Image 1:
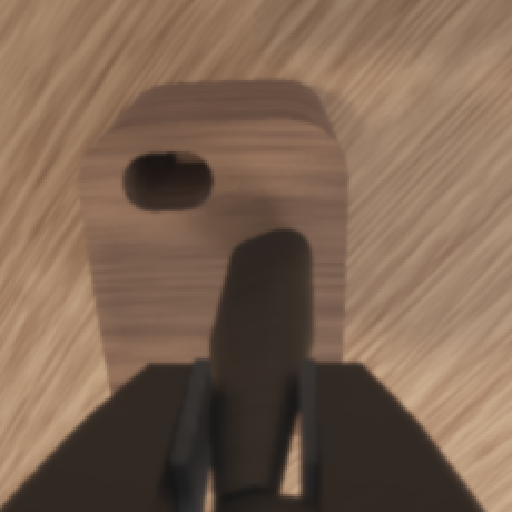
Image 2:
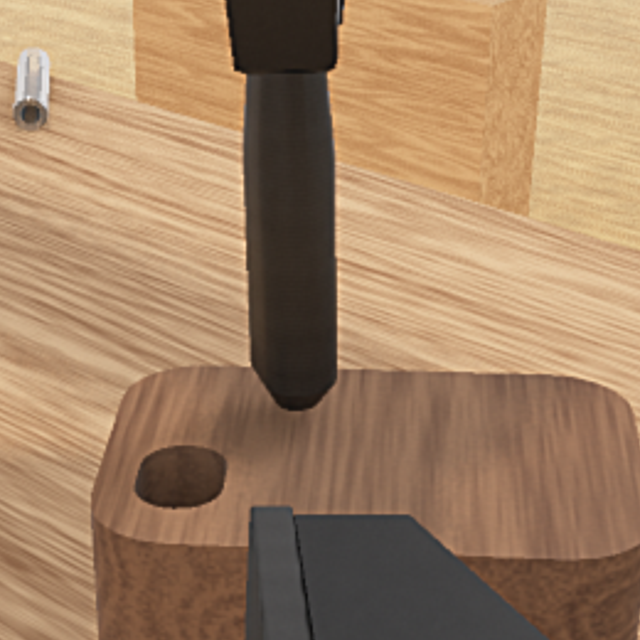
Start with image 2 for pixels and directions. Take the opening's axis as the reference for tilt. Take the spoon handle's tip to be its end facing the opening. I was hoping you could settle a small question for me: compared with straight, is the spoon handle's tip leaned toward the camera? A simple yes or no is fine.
No
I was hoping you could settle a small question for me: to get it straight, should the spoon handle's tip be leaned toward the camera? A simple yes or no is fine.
Yes
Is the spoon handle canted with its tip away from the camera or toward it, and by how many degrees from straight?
Tip away from the camera, 2.6°
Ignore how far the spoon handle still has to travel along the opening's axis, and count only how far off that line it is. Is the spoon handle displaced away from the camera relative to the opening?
Yes
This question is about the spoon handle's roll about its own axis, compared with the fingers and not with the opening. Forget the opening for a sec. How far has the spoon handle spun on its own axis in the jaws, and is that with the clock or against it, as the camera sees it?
22.0 degrees against the clock
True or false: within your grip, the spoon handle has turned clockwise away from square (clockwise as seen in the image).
False
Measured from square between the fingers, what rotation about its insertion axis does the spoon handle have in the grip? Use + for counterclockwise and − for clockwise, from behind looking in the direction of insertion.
22.0°
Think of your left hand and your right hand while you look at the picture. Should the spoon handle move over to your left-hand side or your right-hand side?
It should move over to the left-hand side.
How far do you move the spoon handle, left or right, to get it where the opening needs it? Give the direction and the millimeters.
15 mm left
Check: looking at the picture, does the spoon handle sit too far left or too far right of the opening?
Too far right
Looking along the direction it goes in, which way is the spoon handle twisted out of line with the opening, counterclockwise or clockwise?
It's twisted 22.0° counterclockwise out of line.
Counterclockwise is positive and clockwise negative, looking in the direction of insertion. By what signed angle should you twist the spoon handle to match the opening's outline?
-22.0°
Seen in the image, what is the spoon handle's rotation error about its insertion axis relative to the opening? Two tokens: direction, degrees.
anticlockwise 22.0
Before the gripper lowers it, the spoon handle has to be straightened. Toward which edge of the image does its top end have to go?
Right
